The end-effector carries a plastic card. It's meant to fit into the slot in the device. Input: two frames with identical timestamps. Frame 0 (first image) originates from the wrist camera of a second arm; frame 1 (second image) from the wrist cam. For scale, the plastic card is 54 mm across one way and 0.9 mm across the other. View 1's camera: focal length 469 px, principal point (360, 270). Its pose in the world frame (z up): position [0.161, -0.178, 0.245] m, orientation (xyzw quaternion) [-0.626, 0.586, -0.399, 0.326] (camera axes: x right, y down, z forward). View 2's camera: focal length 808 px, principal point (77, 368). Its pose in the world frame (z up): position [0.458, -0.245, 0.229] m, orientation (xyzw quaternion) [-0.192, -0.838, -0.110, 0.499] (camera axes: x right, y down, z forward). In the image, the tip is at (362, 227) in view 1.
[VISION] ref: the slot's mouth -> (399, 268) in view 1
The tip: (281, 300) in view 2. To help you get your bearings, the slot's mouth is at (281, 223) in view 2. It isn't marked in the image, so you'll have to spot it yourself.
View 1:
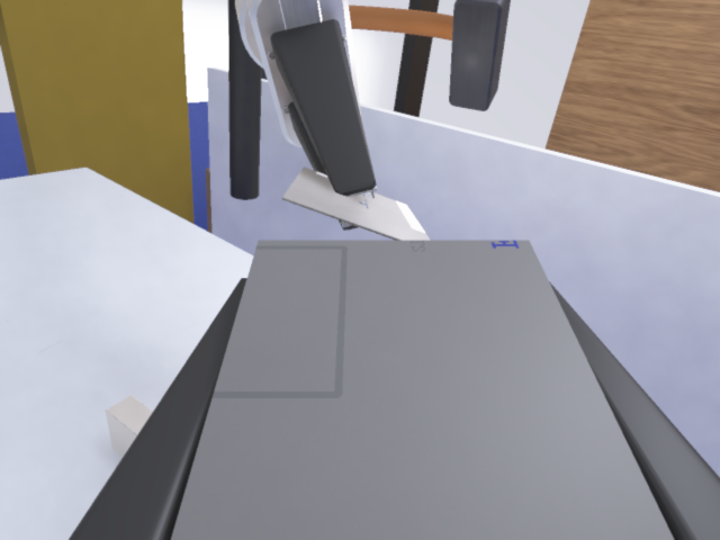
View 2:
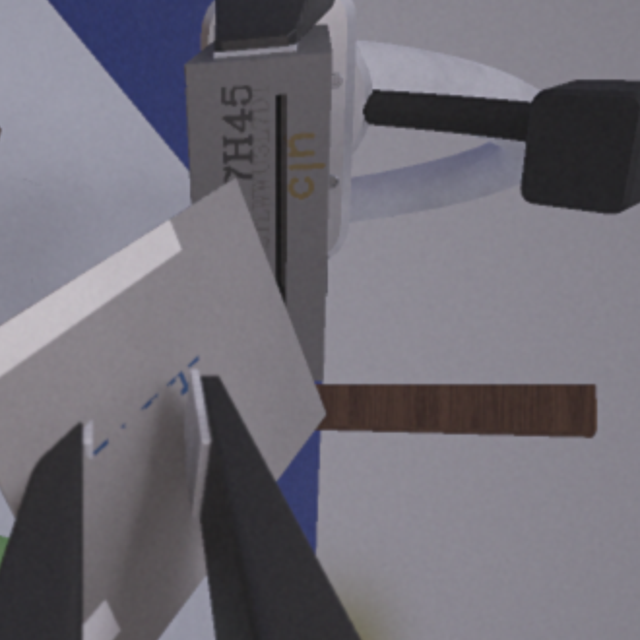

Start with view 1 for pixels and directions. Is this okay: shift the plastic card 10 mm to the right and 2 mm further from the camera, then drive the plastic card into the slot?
No. Tilt the plastic card's rear end 3.4° to the right and 20.1° nearer to the camera, pivoting on its tip. Twist it 20.9° clockwise, as seen from its rear end. Then make that move, and slide it straight in.
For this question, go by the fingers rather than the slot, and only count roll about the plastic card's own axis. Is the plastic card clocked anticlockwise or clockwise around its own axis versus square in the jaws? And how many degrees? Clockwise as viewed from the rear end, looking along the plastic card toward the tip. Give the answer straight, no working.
Anticlockwise, 29.1°
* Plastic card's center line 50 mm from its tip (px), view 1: (357, 199)
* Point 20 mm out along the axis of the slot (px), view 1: (395, 229)
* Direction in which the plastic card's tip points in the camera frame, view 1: [0.03, 0.32, -0.95]
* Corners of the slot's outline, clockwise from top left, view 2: (275, 94), (287, 93), (286, 337), (275, 337)
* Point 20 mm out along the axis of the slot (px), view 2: (277, 251)
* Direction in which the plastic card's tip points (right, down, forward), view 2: [0.57, -0.44, 0.70]
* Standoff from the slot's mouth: 20 mm
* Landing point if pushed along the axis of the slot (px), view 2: (284, 268)
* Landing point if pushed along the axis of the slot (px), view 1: (362, 265)
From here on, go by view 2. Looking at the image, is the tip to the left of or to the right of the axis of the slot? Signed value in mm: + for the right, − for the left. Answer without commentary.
2
